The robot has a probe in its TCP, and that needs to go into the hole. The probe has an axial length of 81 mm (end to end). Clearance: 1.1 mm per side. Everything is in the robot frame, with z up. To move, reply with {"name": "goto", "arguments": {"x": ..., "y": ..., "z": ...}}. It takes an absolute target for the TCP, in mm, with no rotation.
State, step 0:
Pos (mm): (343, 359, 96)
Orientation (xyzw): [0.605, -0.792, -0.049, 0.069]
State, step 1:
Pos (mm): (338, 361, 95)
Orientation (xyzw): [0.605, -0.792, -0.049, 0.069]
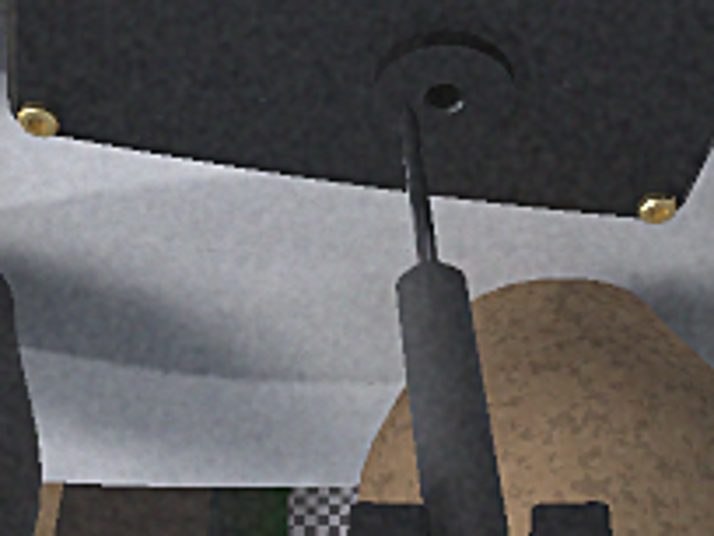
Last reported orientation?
[0.605, -0.792, -0.049, 0.069]
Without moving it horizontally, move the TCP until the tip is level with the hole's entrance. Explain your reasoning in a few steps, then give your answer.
Now at (338, 361, 95)
Move by (0, 0, -4)
x: 338 + 0 = 338
y: 361 + 0 = 361
z: 95 - 4 = 91
=> {"name": "goto", "arguments": {"x": 338, "y": 361, "z": 91}}
